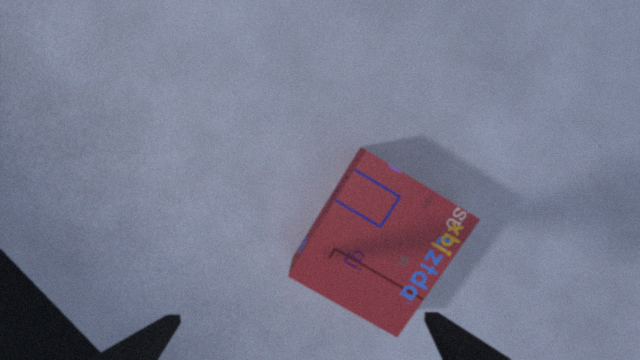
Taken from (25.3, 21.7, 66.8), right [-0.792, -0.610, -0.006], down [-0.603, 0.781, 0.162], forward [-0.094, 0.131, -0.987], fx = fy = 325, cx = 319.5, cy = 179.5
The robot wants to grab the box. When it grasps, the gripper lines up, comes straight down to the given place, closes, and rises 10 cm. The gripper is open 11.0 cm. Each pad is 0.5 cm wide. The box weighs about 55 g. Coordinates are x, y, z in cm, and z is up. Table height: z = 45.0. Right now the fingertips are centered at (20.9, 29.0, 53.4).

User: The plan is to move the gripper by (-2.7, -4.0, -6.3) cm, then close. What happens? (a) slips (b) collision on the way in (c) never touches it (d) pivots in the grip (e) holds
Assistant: e

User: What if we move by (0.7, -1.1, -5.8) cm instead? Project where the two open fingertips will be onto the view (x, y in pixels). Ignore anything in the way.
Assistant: (220, 245) and (397, 243)

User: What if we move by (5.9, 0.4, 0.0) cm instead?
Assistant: (63, 249) and (315, 246)
